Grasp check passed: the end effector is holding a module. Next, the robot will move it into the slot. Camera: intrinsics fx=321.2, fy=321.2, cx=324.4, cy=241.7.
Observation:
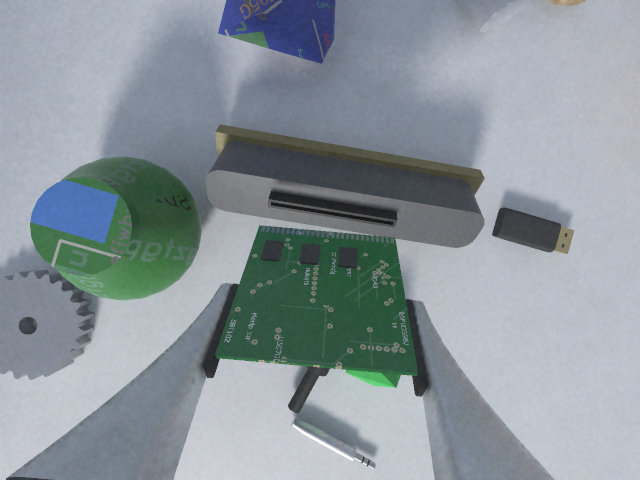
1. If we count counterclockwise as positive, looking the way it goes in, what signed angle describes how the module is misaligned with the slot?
5°

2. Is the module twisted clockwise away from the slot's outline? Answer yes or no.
No

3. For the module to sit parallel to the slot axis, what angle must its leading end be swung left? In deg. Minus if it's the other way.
-1

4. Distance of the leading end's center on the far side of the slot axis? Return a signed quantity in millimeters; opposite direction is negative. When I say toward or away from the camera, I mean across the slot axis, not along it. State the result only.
-3.0

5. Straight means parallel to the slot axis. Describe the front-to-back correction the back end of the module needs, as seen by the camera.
Leaning away from the camera

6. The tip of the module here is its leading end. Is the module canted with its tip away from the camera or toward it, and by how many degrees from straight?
Tip away from the camera, 4°

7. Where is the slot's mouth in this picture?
[332, 213]

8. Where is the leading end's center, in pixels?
[327, 232]

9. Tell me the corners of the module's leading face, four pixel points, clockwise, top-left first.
[261, 225], [393, 237], [392, 239], [261, 228]

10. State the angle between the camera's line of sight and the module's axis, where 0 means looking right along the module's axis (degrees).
39 deg

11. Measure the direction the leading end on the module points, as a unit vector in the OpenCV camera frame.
[0.06, -0.65, 0.76]

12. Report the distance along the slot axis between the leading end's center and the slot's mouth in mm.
15.8 mm

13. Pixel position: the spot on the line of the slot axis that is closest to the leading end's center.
[330, 238]

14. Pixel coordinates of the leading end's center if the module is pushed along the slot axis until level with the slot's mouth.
[329, 208]
